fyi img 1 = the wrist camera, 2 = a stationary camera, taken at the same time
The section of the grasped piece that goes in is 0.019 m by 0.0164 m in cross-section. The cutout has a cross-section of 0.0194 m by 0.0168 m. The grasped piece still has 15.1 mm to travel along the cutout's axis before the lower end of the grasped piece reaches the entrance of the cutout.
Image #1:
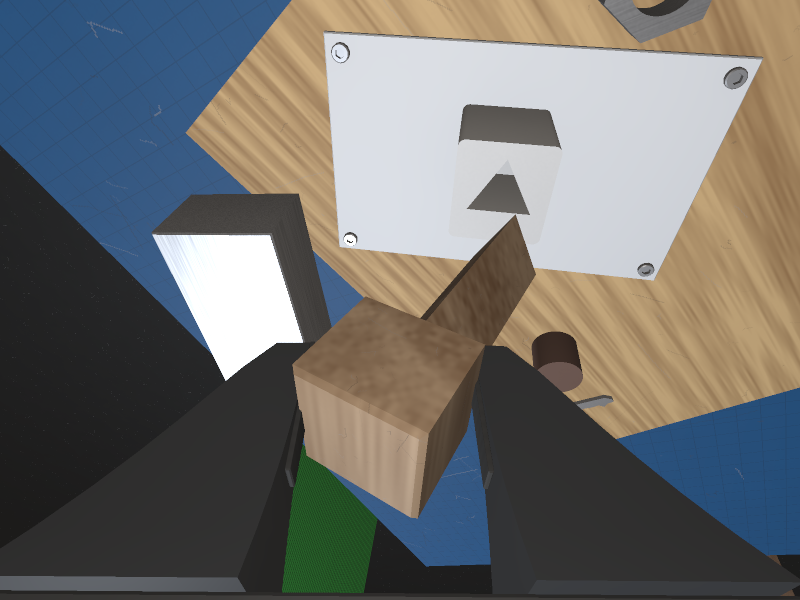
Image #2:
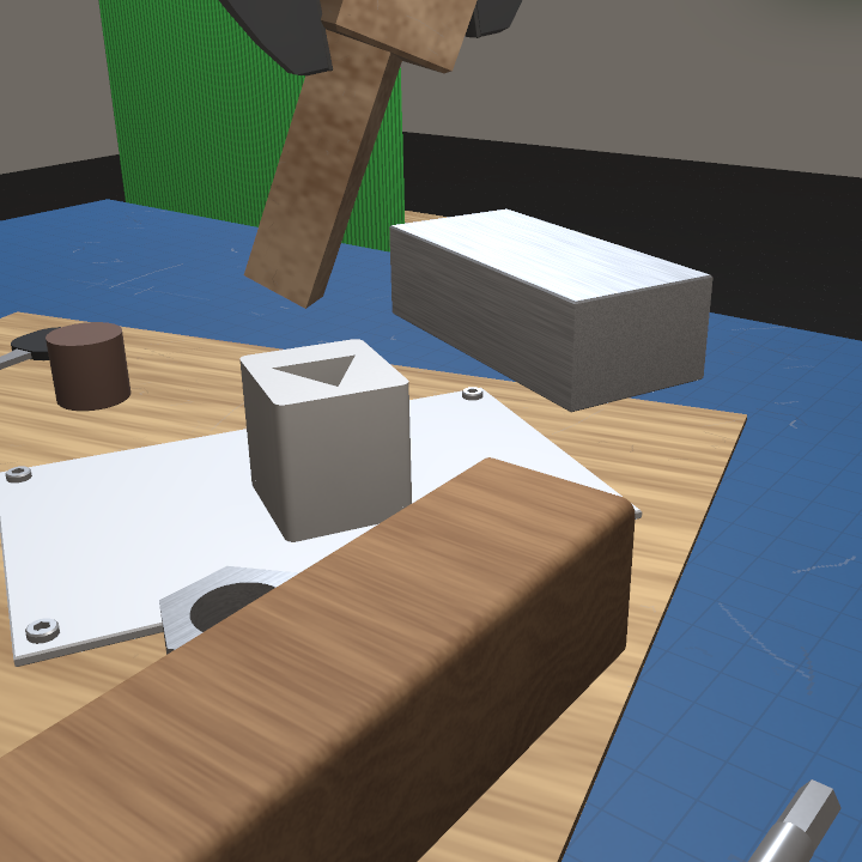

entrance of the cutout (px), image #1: (501, 195)
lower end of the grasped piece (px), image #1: (508, 248)
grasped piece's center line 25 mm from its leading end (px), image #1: (473, 293)
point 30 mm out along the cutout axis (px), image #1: (503, 251)
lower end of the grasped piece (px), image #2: (291, 293)
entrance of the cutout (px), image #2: (321, 369)
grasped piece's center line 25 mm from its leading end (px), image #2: (327, 181)
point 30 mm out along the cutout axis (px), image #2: (312, 231)
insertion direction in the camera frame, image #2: [0.02, 0.91, 0.41]
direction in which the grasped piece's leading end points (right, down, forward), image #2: [-0.34, 0.90, 0.28]
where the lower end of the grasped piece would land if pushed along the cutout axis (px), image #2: (295, 359)
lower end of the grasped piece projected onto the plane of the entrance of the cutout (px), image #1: (506, 221)
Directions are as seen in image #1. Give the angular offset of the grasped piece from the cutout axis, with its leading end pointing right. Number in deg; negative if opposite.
+20.9
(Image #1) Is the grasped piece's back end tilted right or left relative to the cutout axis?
left
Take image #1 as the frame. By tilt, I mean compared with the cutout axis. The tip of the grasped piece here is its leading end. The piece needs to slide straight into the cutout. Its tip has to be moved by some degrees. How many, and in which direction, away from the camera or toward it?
7.0 degrees, toward the camera.
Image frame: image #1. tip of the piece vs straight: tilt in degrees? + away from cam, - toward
+7.0°
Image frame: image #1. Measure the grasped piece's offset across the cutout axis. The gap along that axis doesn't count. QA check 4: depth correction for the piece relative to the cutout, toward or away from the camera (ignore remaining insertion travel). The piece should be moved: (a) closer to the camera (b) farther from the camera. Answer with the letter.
a
